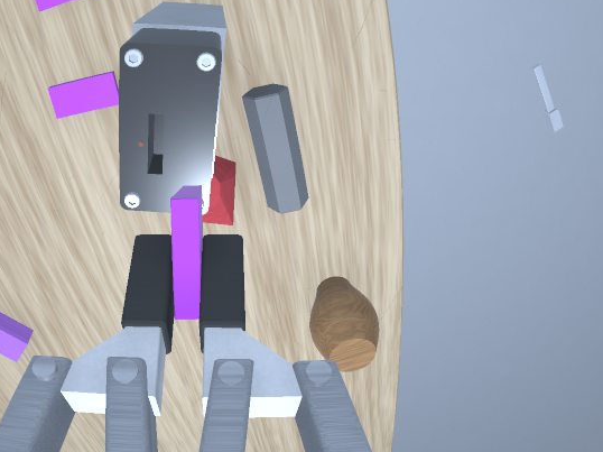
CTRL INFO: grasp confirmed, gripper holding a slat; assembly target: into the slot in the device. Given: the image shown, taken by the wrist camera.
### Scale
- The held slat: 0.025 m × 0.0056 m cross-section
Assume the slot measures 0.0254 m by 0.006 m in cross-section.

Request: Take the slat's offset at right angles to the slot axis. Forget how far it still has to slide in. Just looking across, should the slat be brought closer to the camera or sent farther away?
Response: closer
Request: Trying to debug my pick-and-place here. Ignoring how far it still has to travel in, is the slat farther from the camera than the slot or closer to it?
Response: Farther
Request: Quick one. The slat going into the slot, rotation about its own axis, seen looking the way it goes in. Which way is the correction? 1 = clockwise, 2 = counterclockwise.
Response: 1
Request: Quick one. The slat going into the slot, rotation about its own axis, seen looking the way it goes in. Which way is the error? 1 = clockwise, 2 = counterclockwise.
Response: 2
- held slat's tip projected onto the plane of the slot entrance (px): (198, 162)
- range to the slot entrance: 18.6 cm
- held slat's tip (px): (193, 226)
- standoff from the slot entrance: 4.80 cm
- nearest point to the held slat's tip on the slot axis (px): (137, 204)
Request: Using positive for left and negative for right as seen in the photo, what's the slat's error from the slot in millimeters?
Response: -17.9 mm
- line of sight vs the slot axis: 23°
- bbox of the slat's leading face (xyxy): [183, 185, 203, 265]
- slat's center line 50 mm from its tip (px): (186, 259)
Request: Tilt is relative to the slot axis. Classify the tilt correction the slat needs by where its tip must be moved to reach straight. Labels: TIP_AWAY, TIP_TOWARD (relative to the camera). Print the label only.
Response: TIP_TOWARD
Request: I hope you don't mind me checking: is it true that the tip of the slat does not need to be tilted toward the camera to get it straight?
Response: No
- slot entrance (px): (155, 144)
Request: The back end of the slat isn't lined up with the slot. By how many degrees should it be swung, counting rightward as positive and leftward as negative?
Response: +4°
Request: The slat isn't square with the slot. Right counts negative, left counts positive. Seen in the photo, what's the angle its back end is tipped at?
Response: 4°
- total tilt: 24°
